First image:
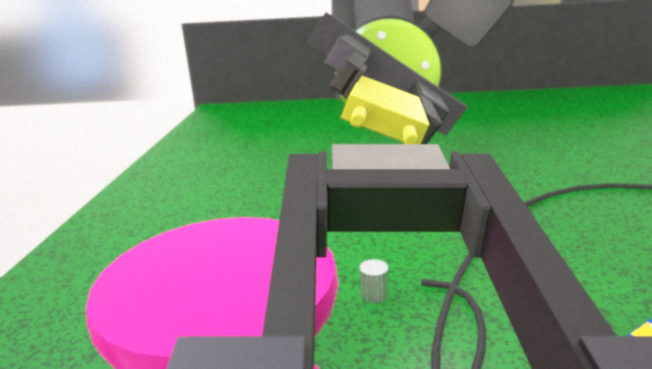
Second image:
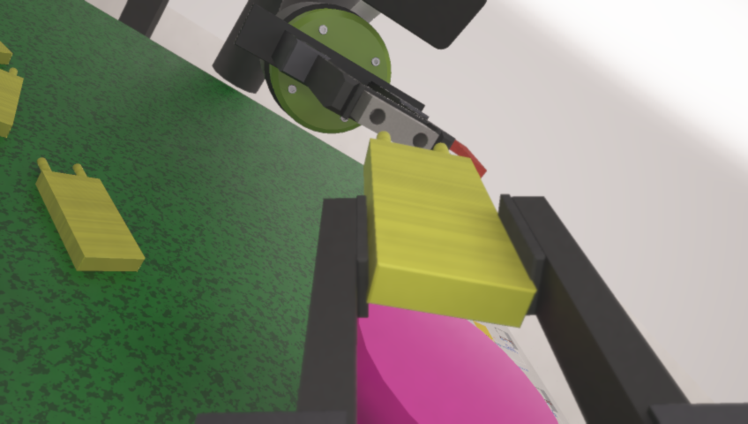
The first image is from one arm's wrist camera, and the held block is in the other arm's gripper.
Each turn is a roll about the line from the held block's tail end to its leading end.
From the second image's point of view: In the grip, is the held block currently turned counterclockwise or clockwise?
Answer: clockwise

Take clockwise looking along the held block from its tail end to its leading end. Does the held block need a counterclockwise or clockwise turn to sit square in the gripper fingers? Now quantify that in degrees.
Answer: counterclockwise, 13°
